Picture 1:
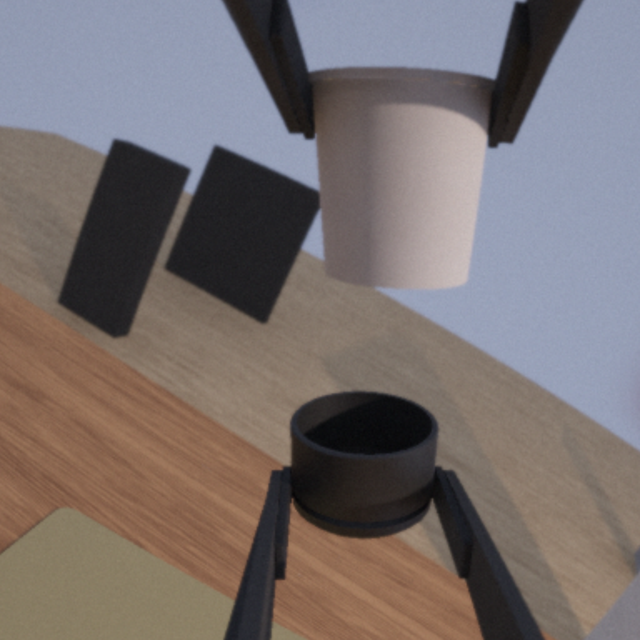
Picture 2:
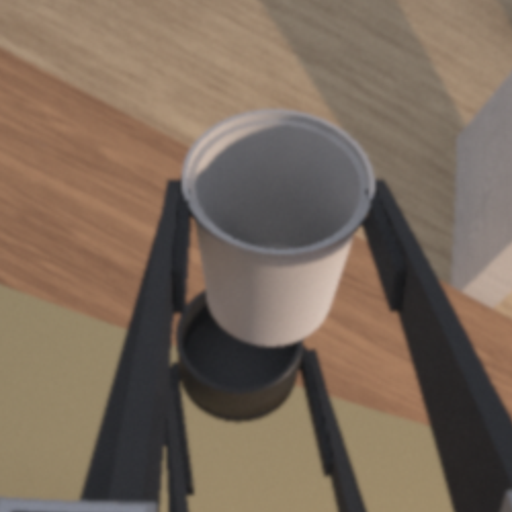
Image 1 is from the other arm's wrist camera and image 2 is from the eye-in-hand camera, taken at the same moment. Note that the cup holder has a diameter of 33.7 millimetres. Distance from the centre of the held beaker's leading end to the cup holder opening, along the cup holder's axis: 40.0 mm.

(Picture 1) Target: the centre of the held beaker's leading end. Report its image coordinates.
[396, 274]

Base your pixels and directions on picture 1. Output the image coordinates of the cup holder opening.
[364, 420]

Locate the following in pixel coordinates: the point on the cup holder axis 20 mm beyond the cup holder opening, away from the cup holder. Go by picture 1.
[367, 345]

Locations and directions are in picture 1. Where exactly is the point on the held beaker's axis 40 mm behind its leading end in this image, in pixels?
[402, 84]

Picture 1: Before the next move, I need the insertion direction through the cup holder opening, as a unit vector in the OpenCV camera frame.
[0.00, 0.85, 0.53]

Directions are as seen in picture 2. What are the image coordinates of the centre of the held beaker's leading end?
[269, 292]

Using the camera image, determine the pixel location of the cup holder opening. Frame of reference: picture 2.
[239, 334]

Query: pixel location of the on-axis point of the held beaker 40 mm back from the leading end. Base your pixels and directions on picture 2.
[278, 180]

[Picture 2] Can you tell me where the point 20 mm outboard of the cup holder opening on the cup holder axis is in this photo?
[241, 299]

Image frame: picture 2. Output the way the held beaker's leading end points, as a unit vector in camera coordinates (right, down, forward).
[0.00, 0.65, 0.76]

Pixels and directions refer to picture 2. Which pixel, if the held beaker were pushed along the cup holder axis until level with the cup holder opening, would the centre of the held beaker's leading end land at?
[262, 364]

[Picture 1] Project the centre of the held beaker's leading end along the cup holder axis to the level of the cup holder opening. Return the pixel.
[387, 440]

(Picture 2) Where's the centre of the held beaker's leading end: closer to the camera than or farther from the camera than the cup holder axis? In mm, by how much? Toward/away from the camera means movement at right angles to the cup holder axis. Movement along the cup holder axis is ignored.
Closer, 9.0 mm

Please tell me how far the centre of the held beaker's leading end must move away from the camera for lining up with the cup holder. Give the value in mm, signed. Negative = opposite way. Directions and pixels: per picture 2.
9.0

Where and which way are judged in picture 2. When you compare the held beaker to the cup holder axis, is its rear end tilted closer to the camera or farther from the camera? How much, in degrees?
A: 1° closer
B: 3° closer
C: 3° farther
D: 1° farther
C

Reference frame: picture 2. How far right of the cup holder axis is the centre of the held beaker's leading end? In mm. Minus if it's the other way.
6.9

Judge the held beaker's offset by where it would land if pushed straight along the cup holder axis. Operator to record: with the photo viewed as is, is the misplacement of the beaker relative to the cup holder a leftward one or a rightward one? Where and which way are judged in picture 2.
Rightward

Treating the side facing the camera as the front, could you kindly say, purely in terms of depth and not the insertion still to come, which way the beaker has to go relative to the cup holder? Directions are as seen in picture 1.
Toward the back

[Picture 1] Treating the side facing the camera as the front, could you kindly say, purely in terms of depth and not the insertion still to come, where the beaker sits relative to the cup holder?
In front of it
